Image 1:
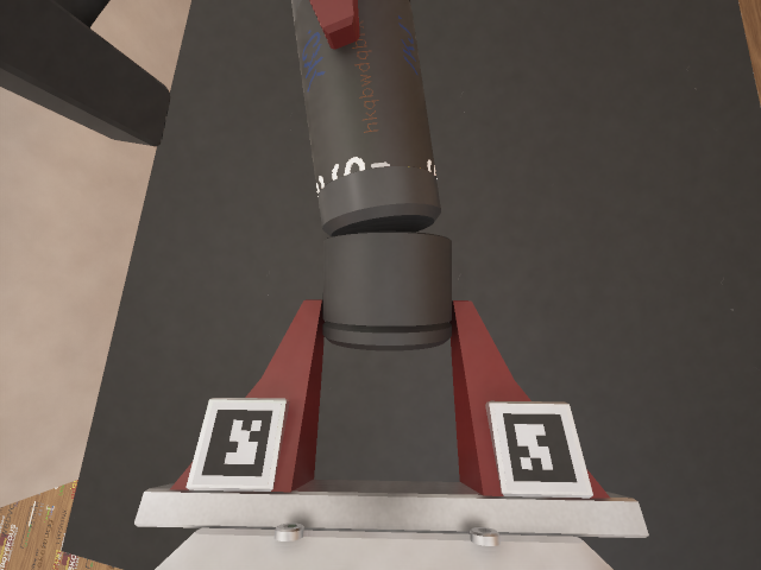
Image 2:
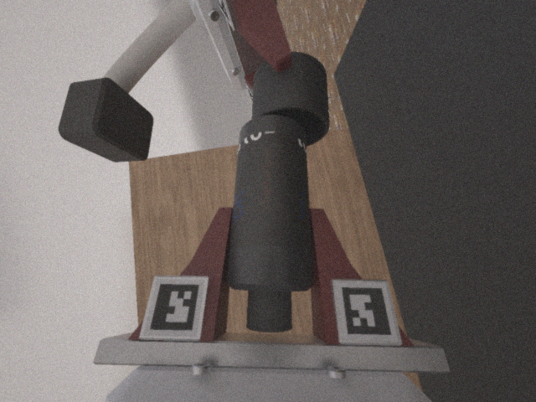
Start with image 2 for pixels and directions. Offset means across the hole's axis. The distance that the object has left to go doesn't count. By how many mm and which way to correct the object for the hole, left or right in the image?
8.3 mm right
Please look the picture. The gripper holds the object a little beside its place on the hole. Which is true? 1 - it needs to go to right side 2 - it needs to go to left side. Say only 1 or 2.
1
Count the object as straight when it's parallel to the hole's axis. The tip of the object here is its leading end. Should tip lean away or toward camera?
toward
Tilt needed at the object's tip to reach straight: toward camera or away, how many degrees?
Toward, 8°
